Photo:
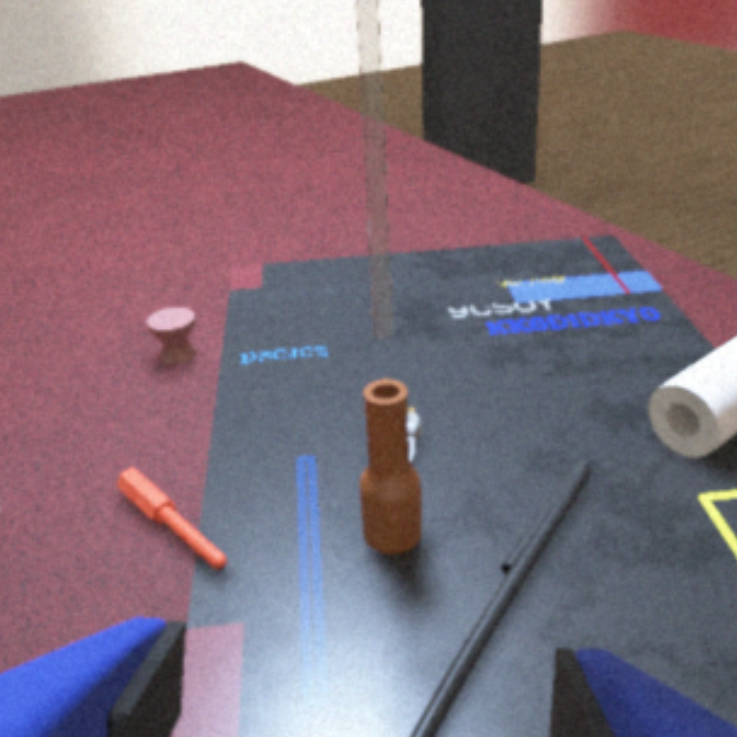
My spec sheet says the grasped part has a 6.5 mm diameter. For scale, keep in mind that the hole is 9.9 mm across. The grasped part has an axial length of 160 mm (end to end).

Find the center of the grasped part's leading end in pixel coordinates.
[383, 334]

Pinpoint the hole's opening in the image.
[385, 391]

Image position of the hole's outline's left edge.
[371, 392]

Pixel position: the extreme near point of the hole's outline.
[385, 399]

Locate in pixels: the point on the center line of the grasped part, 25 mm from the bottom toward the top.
[380, 266]

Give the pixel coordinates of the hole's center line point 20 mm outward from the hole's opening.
[383, 341]

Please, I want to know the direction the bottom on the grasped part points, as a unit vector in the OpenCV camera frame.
[0.04, 0.87, 0.49]

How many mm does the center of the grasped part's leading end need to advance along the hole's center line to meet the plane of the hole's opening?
23.7 mm

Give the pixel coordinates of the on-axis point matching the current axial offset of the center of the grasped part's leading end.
[382, 332]

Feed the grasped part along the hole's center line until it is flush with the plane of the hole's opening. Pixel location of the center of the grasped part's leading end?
[386, 393]

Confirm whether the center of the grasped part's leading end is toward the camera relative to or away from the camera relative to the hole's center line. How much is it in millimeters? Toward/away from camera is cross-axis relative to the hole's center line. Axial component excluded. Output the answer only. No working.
1.5 mm toward

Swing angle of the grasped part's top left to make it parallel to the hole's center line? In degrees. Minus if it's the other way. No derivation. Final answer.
0

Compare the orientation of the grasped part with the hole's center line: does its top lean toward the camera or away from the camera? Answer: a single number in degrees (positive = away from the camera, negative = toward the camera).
0

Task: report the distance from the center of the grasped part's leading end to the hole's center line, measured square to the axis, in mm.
1.6
